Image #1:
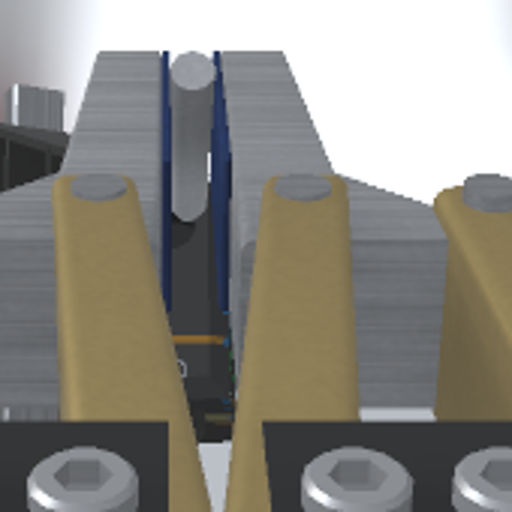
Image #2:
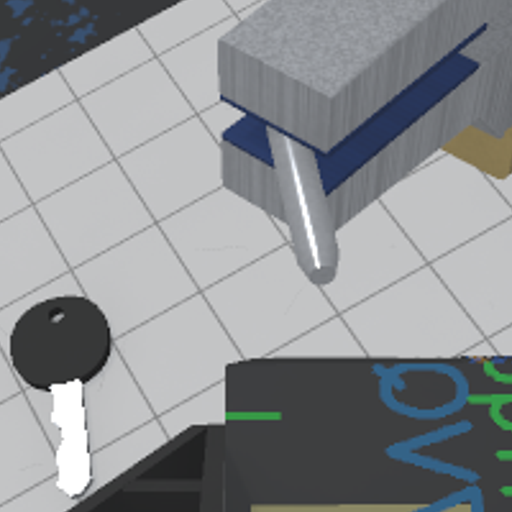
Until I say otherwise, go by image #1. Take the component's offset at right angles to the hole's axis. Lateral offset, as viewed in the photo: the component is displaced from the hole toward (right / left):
Right
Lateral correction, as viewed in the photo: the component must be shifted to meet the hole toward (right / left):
Left
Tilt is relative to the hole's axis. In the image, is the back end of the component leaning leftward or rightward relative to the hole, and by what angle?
Rightward, 6°
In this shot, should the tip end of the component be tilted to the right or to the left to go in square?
It should be tilted to the right.
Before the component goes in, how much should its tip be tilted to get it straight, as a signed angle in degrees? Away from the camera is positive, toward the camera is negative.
+7°
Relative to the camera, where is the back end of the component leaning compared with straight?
Away from the camera
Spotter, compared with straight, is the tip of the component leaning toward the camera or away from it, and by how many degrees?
Toward the camera, 7°
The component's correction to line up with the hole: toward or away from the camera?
Away
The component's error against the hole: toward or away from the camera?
Toward
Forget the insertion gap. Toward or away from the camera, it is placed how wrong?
Too much toward the camera
